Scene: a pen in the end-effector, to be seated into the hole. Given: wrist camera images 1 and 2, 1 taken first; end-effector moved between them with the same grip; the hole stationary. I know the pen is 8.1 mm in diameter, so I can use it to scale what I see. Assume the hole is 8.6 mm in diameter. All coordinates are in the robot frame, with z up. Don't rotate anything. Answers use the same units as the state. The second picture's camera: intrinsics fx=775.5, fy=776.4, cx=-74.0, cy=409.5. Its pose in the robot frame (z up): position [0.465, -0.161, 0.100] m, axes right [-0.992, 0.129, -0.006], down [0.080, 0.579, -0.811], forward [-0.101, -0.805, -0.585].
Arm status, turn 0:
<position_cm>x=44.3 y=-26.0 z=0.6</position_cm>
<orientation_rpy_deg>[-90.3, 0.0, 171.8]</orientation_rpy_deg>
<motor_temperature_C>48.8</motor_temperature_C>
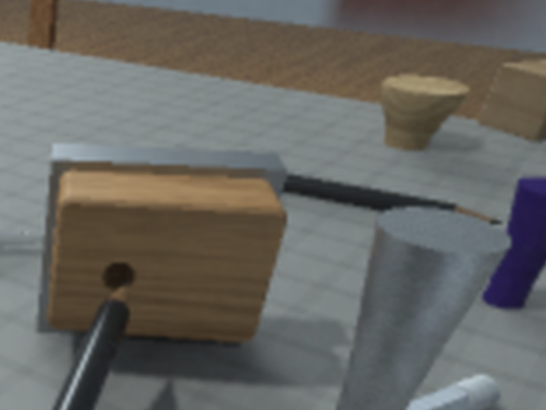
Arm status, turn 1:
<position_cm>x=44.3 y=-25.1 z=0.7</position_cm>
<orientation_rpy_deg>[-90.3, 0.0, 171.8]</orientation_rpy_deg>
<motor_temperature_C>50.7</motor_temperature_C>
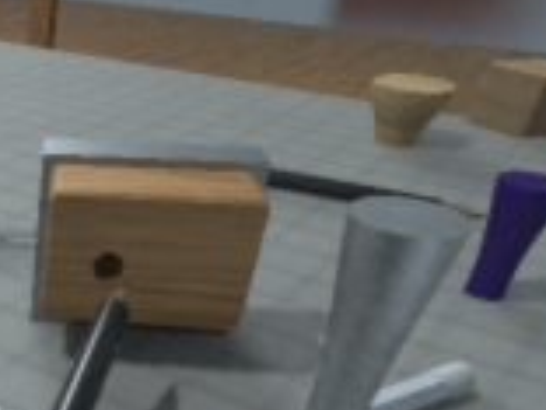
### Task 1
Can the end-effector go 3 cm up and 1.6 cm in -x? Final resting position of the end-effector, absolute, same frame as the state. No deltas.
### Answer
x=42.7 y=-25.1 z=3.7

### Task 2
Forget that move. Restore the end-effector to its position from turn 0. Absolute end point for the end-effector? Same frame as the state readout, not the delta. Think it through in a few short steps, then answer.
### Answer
Now at x=44.3 y=-25.1 z=0.7
Move by x=0.0 y=-0.9 z=-0.1
x: 44.3 + 0.0 = 44.3
y: -25.1 - 0.9 = -26.0
z: 0.7 - 0.1 = 0.6
Answer: x=44.3 y=-26.0 z=0.6

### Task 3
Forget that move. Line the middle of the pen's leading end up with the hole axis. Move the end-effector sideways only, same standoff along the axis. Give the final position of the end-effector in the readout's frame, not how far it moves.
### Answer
x=44.7 y=-25.2 z=0.7
